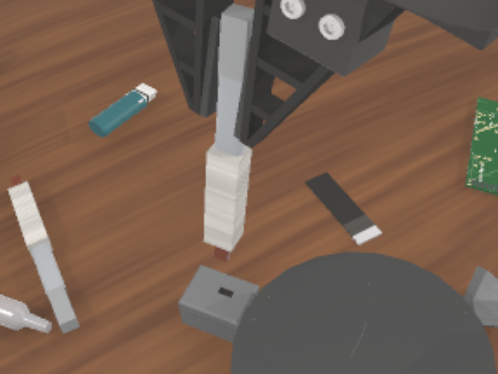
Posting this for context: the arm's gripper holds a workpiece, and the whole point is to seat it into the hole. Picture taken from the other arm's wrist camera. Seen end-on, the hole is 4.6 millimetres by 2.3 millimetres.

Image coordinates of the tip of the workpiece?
[222, 258]

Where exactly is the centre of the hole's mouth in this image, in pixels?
[225, 292]

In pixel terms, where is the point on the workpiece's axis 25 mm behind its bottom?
[226, 194]

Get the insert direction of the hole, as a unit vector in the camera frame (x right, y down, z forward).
[-0.01, 0.56, 0.83]

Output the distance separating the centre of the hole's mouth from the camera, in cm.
19.6 cm

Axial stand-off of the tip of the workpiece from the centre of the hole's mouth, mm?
20.0 mm

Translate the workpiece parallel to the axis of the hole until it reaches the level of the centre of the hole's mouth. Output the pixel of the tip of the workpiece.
[225, 296]

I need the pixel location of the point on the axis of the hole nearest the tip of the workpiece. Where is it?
[222, 253]

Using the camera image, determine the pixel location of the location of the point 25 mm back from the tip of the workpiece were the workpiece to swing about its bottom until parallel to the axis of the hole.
[217, 198]

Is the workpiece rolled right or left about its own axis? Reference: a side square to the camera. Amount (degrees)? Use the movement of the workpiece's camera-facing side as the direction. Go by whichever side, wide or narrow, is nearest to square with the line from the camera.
Hard to tell from this view: somewhere between 48° left and 10° left. A closer look or another angle would help.

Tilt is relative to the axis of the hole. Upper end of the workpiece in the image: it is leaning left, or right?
right

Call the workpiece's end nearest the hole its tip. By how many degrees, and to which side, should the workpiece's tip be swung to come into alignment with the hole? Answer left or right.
5 degrees, right

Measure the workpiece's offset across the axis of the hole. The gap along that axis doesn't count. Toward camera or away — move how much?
1.7 mm away from the camera.

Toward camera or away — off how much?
1.7 mm toward the camera.

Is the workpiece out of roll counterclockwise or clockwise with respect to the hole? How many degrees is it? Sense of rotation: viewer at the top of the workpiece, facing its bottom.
Hard to tell from this view: probably between 31° clockwise and 7° counterclockwise. I'd look again from closer, or from another side.

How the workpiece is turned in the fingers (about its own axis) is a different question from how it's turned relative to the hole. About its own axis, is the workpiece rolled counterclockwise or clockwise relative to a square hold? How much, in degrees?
Unclear from this view: probably between 16° clockwise and 22° counterclockwise. A closer look or another angle would help.

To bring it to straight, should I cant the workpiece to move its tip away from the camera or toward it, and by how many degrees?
Tip away from the camera, 3°

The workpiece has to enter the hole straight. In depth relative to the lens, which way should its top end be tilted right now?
Toward the lens

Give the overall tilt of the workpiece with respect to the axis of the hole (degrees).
6°
